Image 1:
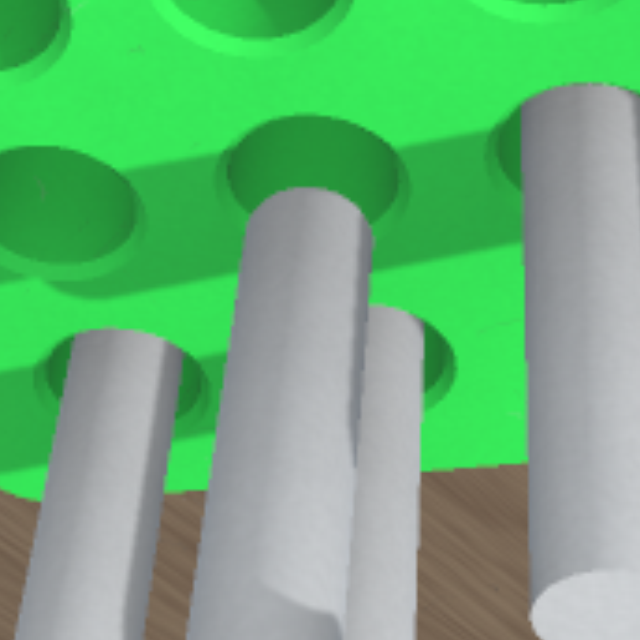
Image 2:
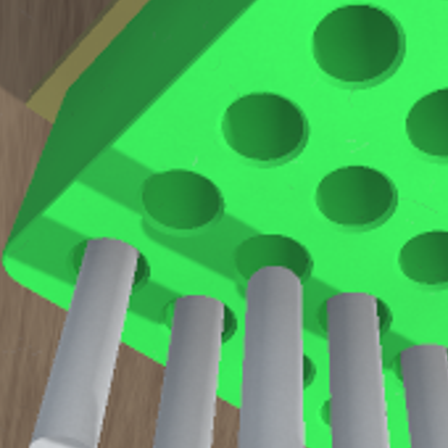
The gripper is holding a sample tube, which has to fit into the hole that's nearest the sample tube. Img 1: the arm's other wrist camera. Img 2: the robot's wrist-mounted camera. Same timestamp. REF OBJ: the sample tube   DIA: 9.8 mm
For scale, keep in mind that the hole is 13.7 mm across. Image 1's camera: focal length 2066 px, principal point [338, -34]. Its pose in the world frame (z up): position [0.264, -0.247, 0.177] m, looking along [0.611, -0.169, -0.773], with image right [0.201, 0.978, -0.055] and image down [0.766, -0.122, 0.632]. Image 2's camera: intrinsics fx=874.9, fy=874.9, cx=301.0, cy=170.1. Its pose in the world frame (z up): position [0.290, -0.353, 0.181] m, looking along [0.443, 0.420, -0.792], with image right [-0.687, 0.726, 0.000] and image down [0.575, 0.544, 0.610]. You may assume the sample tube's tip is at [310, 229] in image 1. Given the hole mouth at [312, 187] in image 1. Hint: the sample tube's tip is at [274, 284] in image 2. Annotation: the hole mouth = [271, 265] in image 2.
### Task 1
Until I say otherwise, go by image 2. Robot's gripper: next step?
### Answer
It's lined up and straight, so push it straight in.
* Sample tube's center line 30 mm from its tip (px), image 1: [273, 558]
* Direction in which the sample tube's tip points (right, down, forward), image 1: [0.07, -0.61, 0.79]
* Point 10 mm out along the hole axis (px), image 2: [269, 304]
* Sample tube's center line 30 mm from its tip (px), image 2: [271, 419]
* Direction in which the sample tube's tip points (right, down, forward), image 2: [-0.01, -0.59, 0.81]
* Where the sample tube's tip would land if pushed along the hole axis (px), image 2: [275, 264]
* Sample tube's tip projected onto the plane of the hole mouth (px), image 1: [314, 180]
